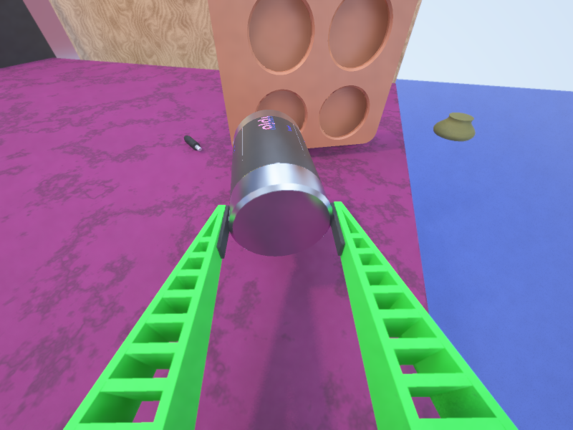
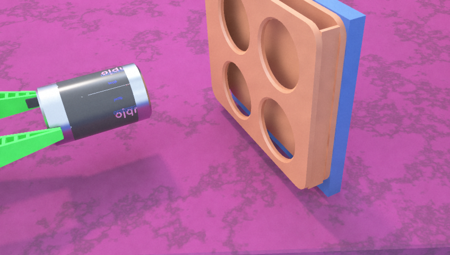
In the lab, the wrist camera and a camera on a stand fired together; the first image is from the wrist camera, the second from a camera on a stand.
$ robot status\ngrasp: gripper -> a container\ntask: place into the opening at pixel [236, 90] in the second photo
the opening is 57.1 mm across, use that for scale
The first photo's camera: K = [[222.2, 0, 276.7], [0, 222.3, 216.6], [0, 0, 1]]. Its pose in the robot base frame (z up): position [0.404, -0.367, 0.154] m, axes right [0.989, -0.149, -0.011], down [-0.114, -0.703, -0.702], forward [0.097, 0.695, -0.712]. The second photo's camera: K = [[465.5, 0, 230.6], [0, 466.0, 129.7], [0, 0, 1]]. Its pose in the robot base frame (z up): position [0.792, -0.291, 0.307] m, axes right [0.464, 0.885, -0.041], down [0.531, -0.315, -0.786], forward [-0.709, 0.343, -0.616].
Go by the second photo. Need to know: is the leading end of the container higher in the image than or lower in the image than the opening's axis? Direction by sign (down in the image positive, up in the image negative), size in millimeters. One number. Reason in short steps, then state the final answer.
Leading end at (142, 90), opening at (236, 90)
Gap along the axis ≈ 86.1 mm
Pushed straight in, it lands at (223, 65)
Its miss has a component of 27.5 px up in the image
Scale that way ≈ 1.01 px/mm
Offset = 27.5 / 1.01 = 27.2 mm
Final answer: -27.2
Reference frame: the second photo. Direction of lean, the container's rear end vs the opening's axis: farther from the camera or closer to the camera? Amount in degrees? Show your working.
If it were straight, the container would be seen about 79° from end-on
It's seen about 81° from end-on
Its rear end leans 81 - 79 = 2° farther from the camera, so its leading end points closer to the camera
Final answer: 2 degrees farther
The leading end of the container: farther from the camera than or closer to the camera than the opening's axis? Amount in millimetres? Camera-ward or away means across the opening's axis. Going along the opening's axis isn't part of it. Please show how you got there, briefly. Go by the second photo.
The second photo: leading end at (142, 90), opening at (236, 90)
The first photo: leading end at (267, 144), opening at (281, 119)
Let g be the gap along the axis, d the offset away from the second photo's camera, and s the offset downward in the second photo
s ≈ -27.3 mm
In the second photo it looks 83.8 mm out along the axis: 0.93 g + 0.38 d + 0.01 s = 83.8
In the first photo it looks -17.1 mm across the axis (right is positive): -0.98 d + 0.21 s = -17.1
Solving: g = 85.7 mm, d = 11.6 mm
Final answer: 11.6 mm farther
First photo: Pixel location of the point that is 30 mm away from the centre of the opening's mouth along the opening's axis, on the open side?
(285, 130)
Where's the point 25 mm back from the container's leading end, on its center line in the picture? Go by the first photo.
(270, 160)
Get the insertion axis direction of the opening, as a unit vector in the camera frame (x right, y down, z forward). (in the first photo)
[-0.15, -0.70, 0.70]
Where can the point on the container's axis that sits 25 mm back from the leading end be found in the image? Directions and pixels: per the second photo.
(116, 97)
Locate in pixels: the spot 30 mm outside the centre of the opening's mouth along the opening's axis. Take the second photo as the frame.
(208, 99)
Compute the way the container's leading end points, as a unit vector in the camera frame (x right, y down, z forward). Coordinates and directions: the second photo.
[0.90, -0.30, 0.31]
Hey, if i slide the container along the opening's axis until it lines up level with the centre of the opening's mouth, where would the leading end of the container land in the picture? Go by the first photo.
(258, 105)
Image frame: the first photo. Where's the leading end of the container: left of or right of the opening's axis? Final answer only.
left
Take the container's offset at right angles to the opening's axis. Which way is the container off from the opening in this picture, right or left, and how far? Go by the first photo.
Left, 19.1 mm
